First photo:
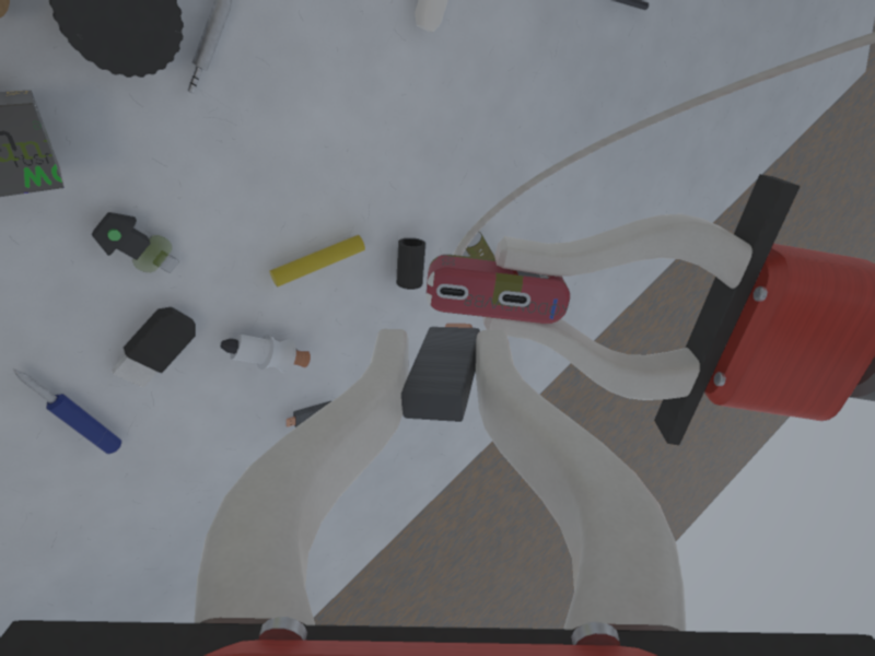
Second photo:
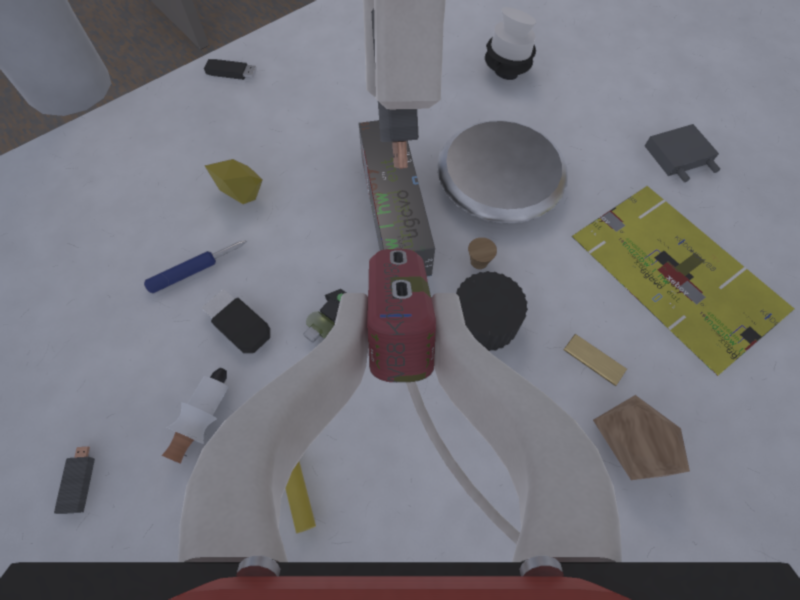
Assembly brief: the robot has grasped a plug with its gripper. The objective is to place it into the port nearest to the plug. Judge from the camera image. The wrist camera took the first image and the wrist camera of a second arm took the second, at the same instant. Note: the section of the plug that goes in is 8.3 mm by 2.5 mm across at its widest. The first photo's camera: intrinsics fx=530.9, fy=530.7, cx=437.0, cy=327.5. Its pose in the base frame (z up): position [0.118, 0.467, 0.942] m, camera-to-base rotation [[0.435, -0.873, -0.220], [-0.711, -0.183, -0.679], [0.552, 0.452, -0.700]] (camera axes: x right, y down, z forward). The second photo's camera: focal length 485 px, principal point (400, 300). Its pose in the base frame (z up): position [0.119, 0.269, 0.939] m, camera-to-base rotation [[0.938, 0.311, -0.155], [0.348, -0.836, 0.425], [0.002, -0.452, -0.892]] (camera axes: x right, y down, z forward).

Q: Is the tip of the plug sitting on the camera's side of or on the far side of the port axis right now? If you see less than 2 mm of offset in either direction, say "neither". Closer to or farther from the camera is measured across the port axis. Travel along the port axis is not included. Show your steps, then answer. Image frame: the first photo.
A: The first photo: tip at (459, 326), port at (452, 291)
The second photo: tip at (400, 167), port at (398, 257)
Let g be the gap along the axis, d the offset away from the first photo's camera, and s the offset to the right in the first photo
s ≈ 1.6 mm
In the first photo it looks 10.2 mm out along the axis: 0.39 g + 0.92 d - 0.01 s = 10.2
In the second photo it looks 24.7 mm out along the axis: 0.92 g - 0.08 d - 0.39 s = 24.7
Solving: g = 27.5 mm, d = -0.5 mm
=> neither
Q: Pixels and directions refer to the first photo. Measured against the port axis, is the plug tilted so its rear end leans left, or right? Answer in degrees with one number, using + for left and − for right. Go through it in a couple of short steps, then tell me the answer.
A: Tip at (459, 326)
30 mm back along its center line: (439, 383)
If it were straight, that would be at (461, 381)
The difference has a component of 22.4 px left
At about 4.08 px/mm, that's 22.4 / 4.08 = 5.5 mm
Its rear end leans asin(5.5 / 30) = 11° that way, so its tip points right
=> +11
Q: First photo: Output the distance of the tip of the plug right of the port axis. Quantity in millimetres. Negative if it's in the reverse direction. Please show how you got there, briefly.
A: Tip at (459, 326), port at (452, 291)
Gap along the axis ≈ 27.6 mm
Pushed straight in, it lands at (457, 290)
Its miss has a component of 4.7 px right
Scale that way ≈ 2.93 px/mm
Offset = 4.7 / 2.93 = 1.6 mm
=> +1.6
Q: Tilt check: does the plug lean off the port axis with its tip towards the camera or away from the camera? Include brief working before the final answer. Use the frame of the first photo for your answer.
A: Tip at (459, 326)
30 mm back along its center line: (439, 383)
If it were straight, that would be at (461, 381)
The difference has a component of 3.1 px away from the camera
At about 3.46 px/mm, that's 3.1 / 3.46 = 0.9 mm
Its rear end leans asin(0.9 / 30) = 2° that way, so its tip points towards the camera
=> towards
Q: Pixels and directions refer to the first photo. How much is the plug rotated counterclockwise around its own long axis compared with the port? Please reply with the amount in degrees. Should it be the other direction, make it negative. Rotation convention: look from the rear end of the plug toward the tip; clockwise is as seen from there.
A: +11
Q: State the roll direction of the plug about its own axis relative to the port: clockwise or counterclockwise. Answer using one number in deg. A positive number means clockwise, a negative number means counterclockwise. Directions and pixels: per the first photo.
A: -11
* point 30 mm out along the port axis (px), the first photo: (453, 331)
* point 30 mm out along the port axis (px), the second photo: (398, 157)
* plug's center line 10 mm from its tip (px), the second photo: (398, 129)
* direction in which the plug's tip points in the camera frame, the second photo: [0.07, 0.95, 0.31]
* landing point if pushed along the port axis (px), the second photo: (400, 259)
